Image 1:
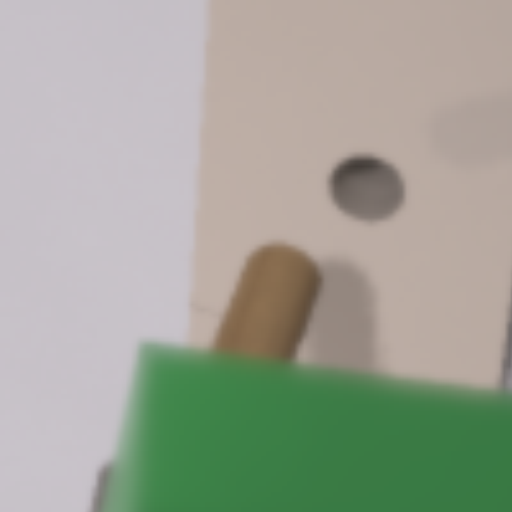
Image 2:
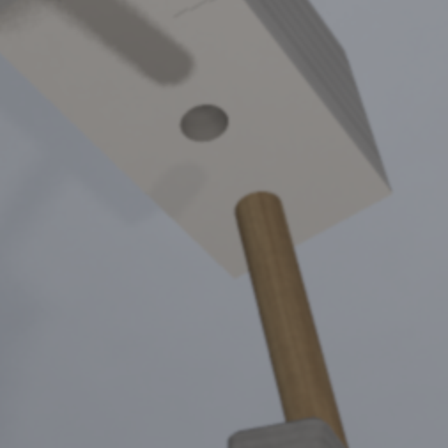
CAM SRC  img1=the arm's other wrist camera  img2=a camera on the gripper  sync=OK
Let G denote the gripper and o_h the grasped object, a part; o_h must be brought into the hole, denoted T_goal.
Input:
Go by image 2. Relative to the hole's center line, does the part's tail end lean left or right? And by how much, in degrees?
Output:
0 degrees
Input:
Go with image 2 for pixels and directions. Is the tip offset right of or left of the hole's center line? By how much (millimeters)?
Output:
3.3 mm right
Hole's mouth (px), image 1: (367, 189)
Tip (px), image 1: (282, 276)
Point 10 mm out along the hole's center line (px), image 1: (339, 270)
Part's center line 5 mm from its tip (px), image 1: (265, 321)
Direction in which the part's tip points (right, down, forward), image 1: [0.26, -0.35, 0.90]
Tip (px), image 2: (258, 208)
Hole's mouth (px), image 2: (204, 123)
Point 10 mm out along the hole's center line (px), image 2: (220, 190)
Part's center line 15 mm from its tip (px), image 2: (287, 321)
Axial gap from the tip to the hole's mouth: 13.6 mm
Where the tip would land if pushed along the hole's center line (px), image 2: (234, 117)
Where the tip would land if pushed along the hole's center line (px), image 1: (324, 165)
